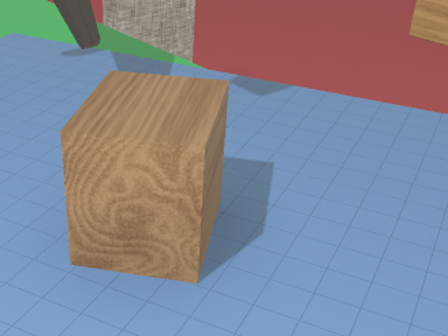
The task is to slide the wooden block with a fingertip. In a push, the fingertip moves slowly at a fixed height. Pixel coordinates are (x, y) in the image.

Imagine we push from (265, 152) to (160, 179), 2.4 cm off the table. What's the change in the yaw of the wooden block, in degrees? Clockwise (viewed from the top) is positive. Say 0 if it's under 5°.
-13
